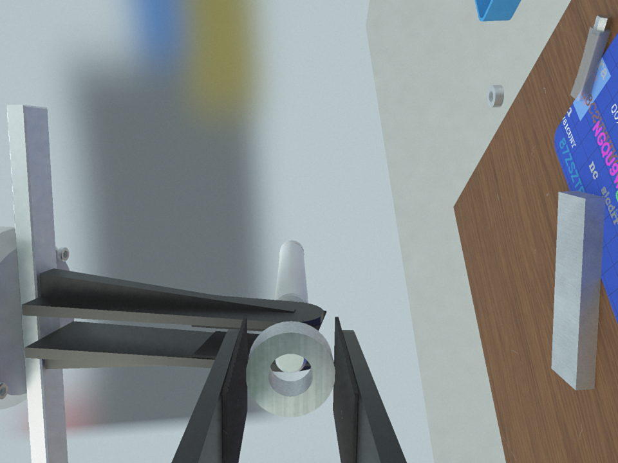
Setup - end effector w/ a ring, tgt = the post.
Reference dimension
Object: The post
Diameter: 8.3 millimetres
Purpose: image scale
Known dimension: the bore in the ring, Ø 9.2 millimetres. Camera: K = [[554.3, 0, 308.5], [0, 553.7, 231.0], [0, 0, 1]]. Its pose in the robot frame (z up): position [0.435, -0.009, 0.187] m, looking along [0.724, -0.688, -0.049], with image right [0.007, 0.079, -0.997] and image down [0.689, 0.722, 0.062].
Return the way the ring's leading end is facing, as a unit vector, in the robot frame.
[0.61, -0.79, -0.03]

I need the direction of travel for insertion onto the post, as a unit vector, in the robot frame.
[0.61, -0.79, -0.03]

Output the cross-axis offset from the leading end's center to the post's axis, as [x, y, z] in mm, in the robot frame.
[7.1, 5.4, 0.6]

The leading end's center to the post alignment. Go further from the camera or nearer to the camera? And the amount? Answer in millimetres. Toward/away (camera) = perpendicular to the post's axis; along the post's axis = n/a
Further, 9 mm

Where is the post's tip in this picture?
(290, 359)

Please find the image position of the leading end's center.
(290, 361)

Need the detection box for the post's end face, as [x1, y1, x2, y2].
[278, 347, 303, 371]

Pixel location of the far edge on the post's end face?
(290, 371)

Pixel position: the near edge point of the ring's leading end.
(291, 320)

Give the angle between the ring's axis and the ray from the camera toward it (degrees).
22 degrees

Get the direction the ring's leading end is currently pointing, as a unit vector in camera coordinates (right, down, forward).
[-0.03, -0.16, 0.99]

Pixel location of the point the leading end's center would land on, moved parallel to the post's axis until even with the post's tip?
(291, 326)
